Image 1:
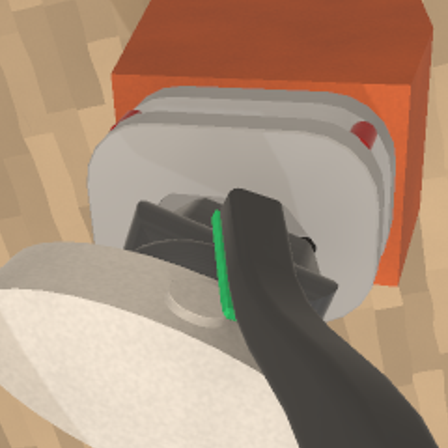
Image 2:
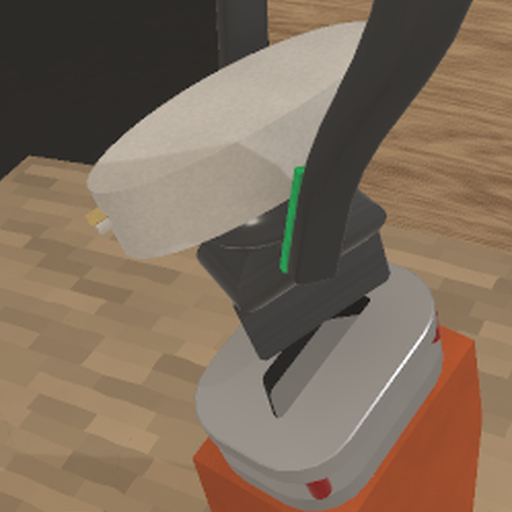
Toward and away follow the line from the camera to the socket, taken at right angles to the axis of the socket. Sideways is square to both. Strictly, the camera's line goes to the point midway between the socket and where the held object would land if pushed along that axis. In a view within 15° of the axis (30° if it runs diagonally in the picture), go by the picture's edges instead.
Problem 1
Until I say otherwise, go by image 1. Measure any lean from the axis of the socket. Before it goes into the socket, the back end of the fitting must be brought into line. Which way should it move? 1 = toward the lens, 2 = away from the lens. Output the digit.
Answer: 2
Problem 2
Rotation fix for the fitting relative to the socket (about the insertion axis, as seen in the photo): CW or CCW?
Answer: CCW
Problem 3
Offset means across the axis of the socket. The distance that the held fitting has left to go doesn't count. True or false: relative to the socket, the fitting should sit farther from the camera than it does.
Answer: True
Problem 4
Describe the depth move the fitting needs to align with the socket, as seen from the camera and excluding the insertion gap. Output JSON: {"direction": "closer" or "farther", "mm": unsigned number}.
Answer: {"direction": "farther", "mm": 3.5}
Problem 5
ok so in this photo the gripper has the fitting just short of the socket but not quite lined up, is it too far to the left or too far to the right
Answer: too far to the right
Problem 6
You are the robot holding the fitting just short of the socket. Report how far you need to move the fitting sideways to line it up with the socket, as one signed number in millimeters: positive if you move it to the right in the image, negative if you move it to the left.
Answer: -5.3 mm
